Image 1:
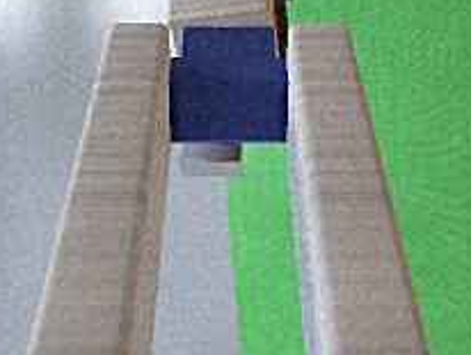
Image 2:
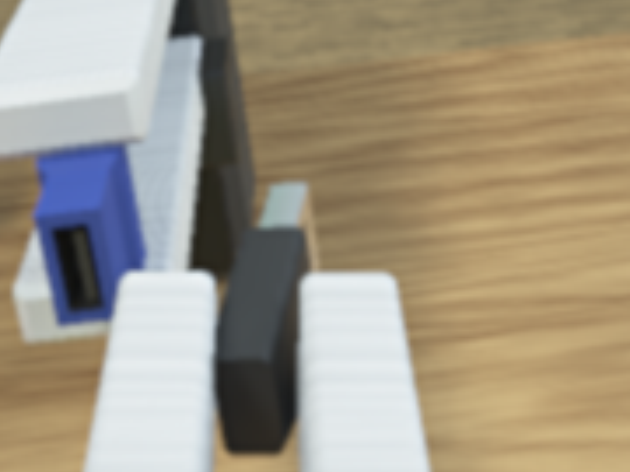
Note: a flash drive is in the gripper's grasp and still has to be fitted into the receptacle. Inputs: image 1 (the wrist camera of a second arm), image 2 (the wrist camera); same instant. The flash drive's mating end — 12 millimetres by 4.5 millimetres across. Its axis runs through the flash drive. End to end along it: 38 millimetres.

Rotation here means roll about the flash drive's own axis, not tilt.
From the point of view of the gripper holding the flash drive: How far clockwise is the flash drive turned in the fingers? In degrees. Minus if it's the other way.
-8
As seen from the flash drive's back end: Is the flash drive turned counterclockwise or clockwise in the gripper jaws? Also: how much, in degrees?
8° counterclockwise
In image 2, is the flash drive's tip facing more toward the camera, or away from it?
away
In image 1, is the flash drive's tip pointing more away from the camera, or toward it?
toward
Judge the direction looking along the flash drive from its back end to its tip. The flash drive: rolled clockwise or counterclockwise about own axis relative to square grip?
counterclockwise
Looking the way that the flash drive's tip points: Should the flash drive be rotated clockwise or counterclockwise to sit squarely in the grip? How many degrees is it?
8° clockwise
